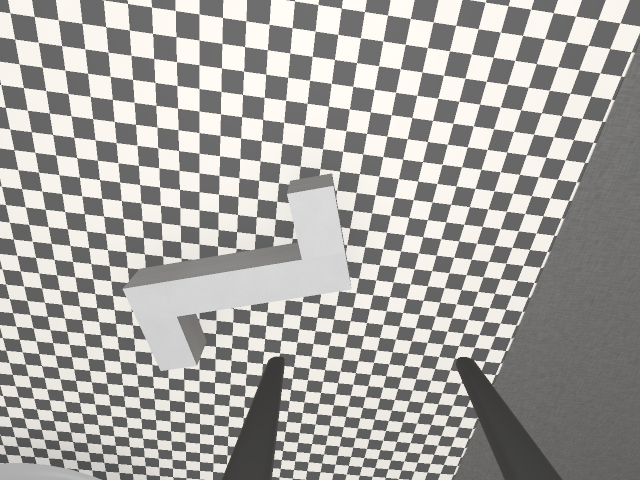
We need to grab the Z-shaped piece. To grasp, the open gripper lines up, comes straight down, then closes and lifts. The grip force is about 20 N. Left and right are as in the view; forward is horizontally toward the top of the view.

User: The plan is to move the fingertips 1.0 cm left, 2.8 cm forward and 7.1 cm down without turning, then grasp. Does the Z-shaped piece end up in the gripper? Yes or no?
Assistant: Yes

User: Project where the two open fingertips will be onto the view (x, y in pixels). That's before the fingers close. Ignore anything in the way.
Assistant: [274, 227] and [403, 228]

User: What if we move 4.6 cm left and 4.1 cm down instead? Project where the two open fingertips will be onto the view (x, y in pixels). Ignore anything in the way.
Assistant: [199, 303] and [337, 303]

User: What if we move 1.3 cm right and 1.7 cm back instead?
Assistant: [316, 392] and [480, 392]

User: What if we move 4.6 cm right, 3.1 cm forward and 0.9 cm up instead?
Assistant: [412, 309] and [610, 310]

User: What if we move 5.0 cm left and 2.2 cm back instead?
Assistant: [169, 402] and [331, 403]
